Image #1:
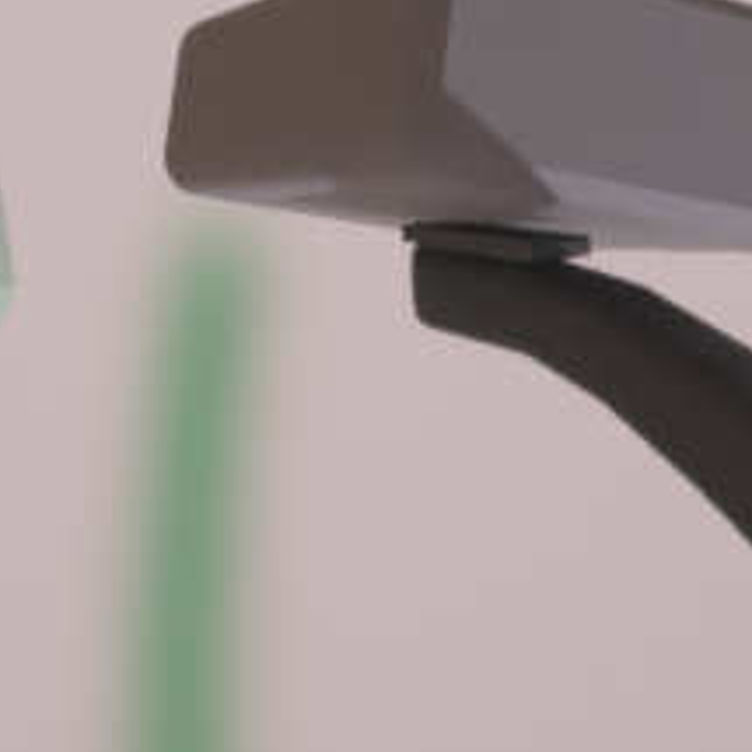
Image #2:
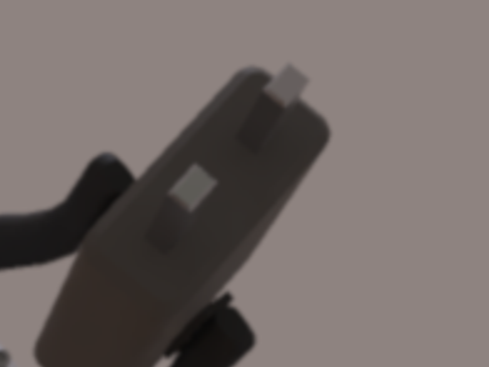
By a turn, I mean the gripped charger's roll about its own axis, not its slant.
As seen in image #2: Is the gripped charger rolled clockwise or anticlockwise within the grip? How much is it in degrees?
12.0° anticlockwise
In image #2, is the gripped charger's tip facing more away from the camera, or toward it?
Toward
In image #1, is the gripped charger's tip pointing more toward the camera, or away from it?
Away
